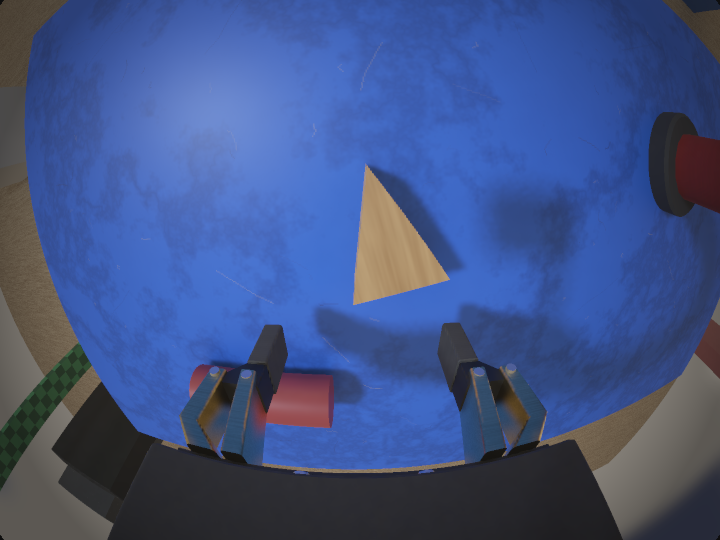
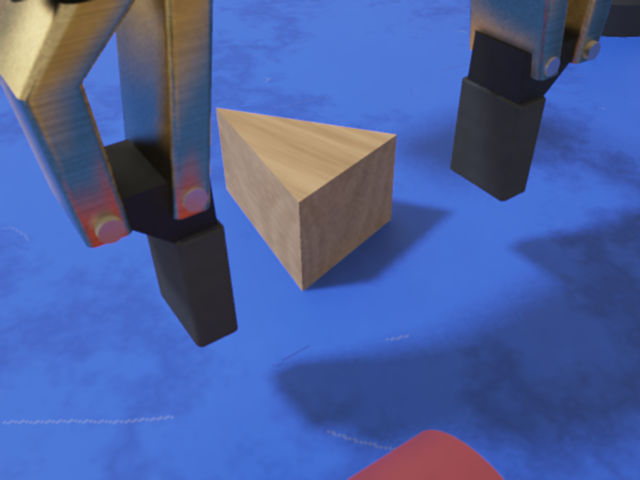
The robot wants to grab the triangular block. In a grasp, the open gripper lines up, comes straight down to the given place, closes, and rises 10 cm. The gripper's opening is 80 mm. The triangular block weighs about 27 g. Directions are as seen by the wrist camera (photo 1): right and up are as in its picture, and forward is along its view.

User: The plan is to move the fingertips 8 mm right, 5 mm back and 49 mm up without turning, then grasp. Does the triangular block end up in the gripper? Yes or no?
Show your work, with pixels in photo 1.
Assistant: Open fingertips: (297, 245) and (459, 243)
Their height above the table: 18 mm
Way in: clear.
The fingers overlap it by 15 mm from their tips.
Width at the pads: 36 mm
Once gripped, the pads press on it about 20° from head-on.
Weight: about 27 g
Center of mass: (388, 242), 3 mm horizontally from the middle of where it's gripped
The pads can hold that.
Answer: Yes
